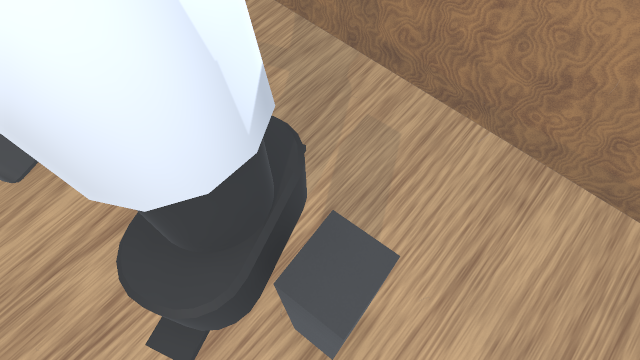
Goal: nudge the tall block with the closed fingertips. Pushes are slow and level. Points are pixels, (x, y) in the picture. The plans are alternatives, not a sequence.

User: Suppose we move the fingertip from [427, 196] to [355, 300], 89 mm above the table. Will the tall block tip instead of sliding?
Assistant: Yes

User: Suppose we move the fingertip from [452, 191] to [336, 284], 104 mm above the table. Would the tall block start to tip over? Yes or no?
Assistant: Yes
